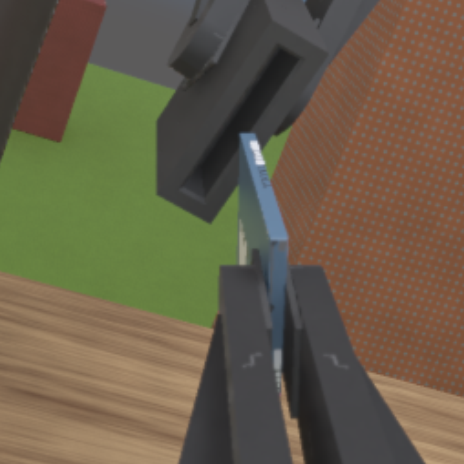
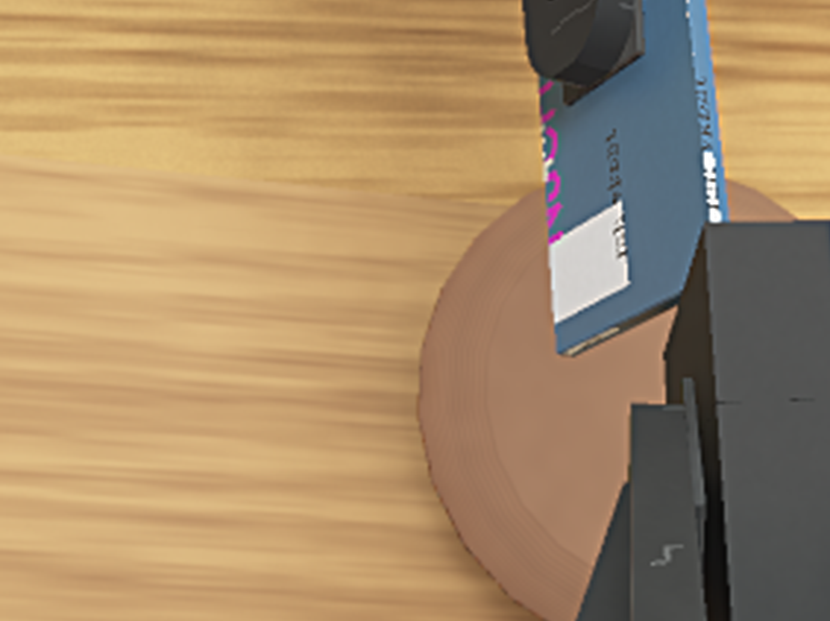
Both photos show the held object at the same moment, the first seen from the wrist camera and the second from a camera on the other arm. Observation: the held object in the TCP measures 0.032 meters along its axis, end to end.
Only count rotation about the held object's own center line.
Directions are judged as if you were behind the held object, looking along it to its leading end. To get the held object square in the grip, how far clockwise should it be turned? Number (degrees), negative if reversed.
0

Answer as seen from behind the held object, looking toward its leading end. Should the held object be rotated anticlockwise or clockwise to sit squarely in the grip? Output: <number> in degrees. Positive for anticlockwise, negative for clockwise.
0
